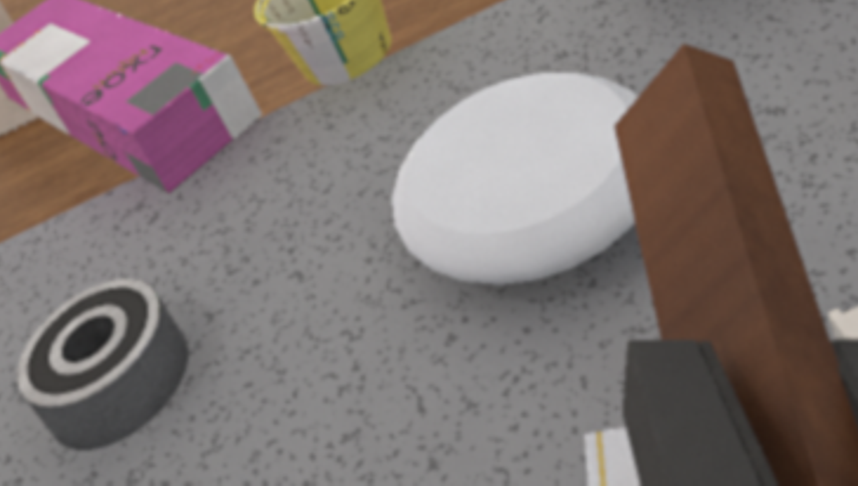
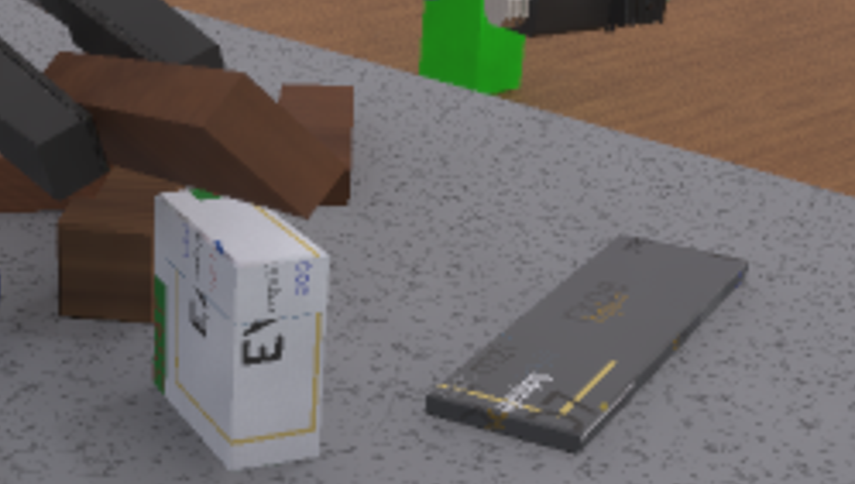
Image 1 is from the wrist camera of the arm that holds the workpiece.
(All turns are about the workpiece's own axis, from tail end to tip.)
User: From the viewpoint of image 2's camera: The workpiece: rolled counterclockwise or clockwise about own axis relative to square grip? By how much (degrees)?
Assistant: 24° counterclockwise
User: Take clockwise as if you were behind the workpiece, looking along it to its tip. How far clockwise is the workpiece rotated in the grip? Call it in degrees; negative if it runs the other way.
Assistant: 24
